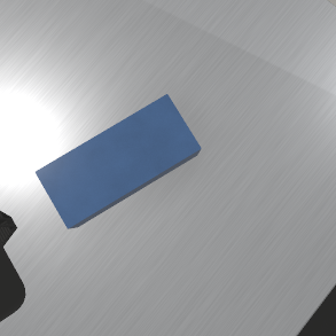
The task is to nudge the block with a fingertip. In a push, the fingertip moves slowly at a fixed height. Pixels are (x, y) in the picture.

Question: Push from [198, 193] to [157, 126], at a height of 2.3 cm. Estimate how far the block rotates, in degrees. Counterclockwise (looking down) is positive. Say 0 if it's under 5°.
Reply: 33
